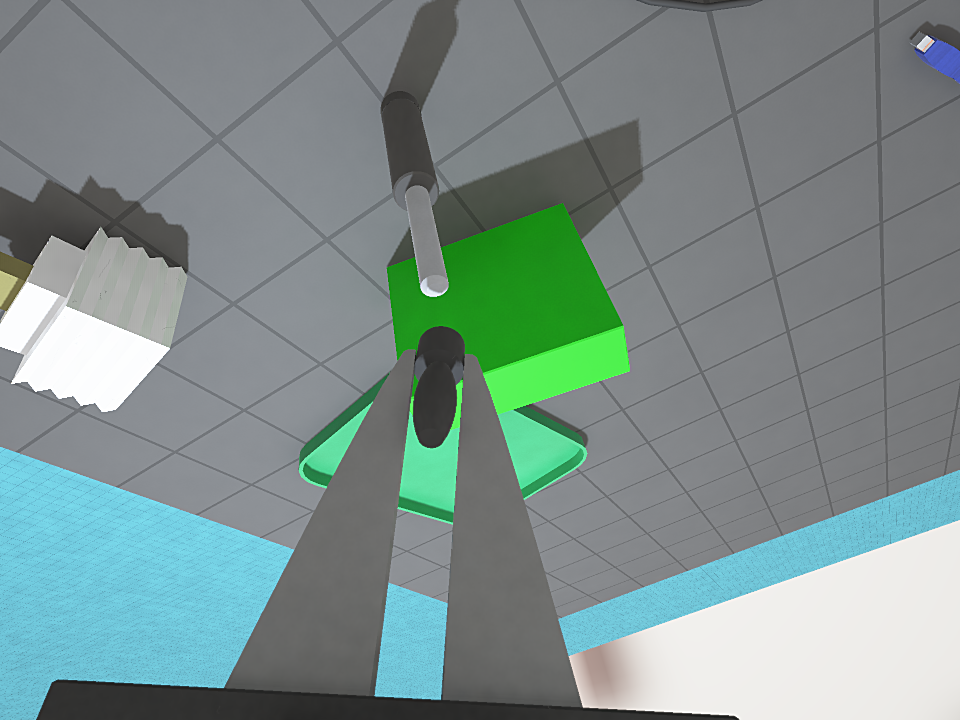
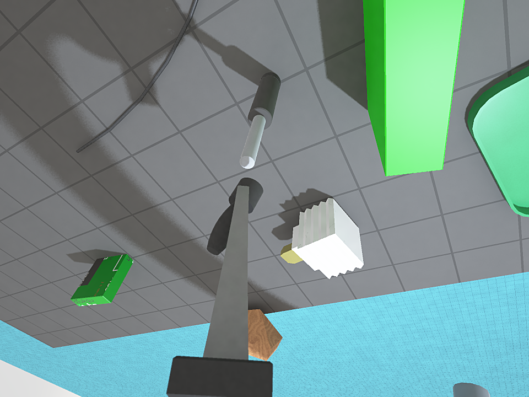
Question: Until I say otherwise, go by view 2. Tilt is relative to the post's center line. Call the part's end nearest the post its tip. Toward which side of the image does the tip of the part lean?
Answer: Right
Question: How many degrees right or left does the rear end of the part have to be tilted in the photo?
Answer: 13° right.
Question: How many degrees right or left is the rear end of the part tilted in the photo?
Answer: 13° left.
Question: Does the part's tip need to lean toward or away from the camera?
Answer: It needs to lean away from the camera.
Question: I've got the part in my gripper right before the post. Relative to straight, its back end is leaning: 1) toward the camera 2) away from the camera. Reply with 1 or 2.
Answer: 2
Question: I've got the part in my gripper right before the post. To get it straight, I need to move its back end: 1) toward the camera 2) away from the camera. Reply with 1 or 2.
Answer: 1
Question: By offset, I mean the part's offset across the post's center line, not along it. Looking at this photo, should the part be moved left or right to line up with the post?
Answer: It should be moved left.
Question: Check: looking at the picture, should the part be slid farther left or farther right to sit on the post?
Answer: Farther left
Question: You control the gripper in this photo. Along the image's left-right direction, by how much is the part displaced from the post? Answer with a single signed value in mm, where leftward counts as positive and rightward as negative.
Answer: -5.2 mm
